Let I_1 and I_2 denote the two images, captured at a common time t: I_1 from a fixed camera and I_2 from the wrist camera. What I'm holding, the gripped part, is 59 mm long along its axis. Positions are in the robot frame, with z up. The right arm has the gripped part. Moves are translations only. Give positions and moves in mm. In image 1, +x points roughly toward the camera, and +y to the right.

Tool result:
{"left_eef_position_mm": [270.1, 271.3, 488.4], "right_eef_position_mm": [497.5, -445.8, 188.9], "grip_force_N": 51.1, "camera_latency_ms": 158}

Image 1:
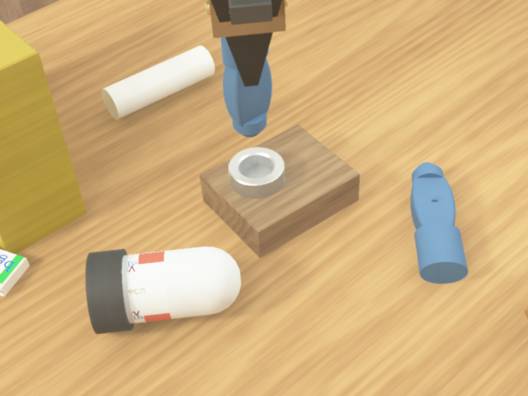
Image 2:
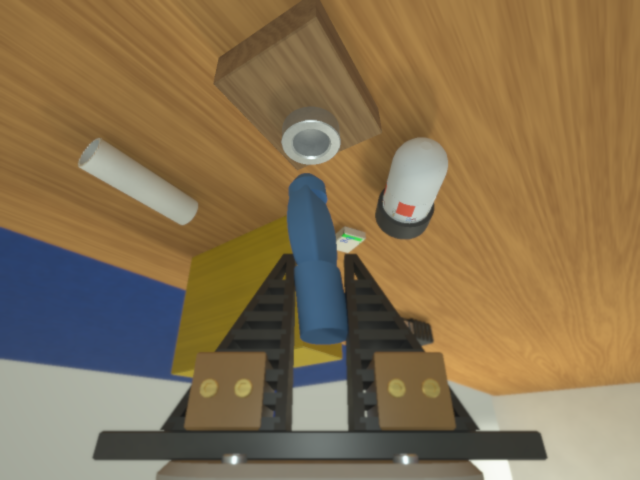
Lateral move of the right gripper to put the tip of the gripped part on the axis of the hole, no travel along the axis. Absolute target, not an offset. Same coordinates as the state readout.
[499.7, -444.3, 188.9]

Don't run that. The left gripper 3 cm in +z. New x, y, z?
[270.1, 271.3, 518.4]
